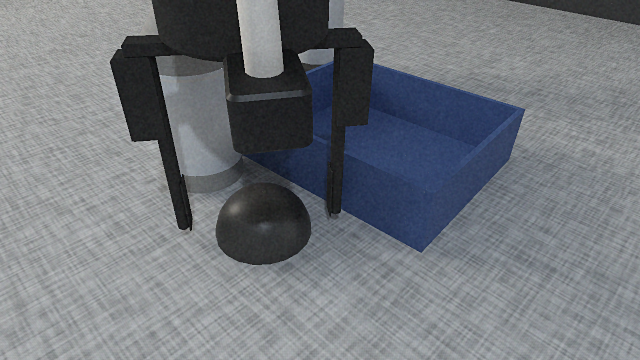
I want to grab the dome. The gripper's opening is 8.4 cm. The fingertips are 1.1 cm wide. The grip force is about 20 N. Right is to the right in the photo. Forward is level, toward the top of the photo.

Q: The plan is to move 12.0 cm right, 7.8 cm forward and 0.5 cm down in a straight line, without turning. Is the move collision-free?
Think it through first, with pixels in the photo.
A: Path of the gripper's tip: (261, 217) to (426, 158)
Height above the table: 1.0 cm to 0.5 cm
After 1.0 cm, a finger hits the tray at (353, 157).
Answer: No
